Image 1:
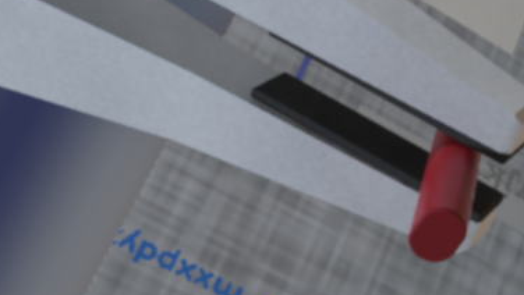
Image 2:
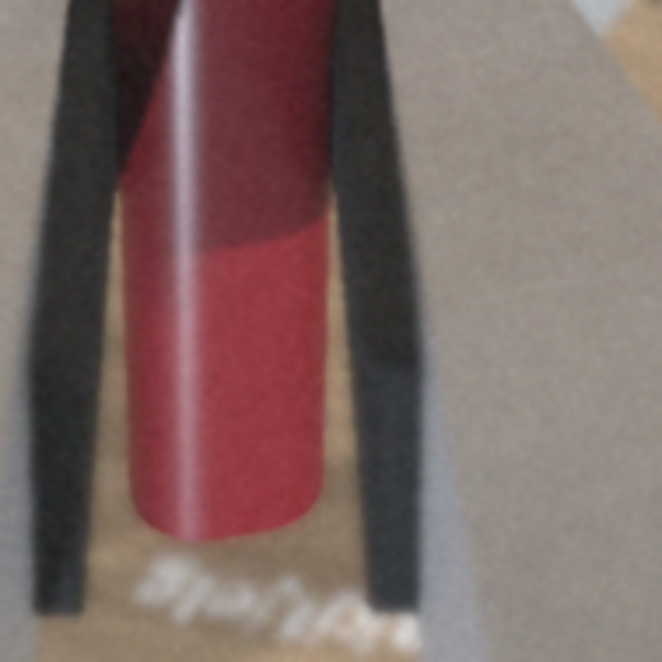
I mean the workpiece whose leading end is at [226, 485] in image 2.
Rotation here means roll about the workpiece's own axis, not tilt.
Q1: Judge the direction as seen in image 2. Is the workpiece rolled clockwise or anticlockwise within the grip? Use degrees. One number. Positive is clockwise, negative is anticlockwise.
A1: -12
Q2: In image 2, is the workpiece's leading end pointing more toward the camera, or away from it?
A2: Away
